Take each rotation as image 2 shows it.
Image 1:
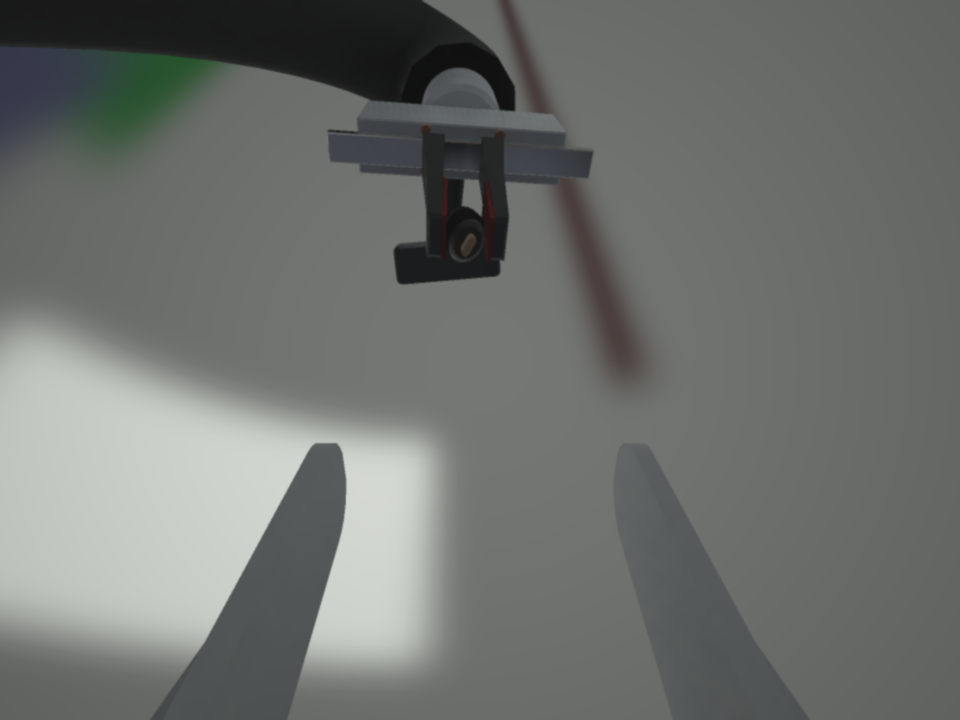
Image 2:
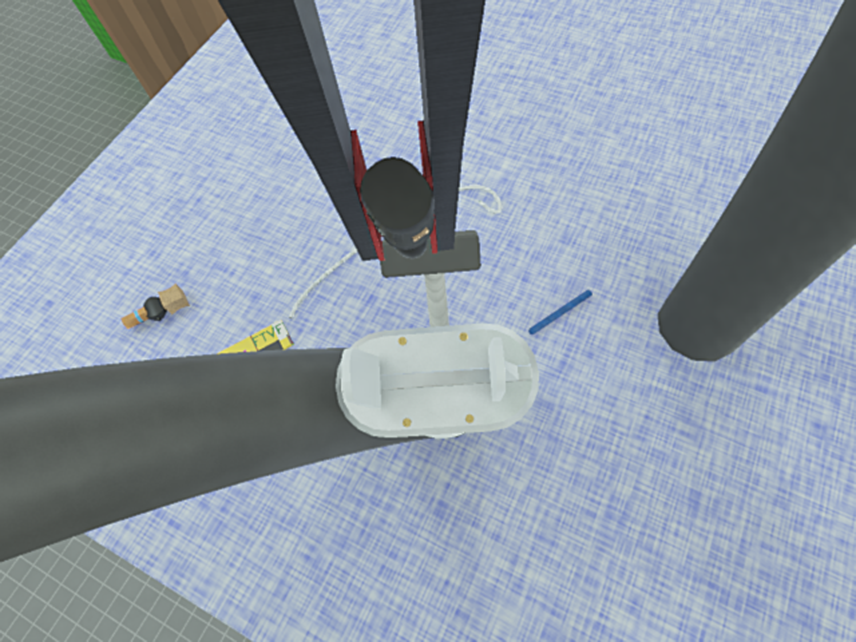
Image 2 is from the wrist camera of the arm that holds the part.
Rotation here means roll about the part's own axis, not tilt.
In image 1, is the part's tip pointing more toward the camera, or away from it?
toward
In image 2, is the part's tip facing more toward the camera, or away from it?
away
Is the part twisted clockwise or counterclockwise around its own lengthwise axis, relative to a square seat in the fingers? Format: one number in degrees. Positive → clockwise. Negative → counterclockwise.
-28.2
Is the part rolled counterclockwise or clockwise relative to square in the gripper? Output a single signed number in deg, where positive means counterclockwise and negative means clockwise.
28.2
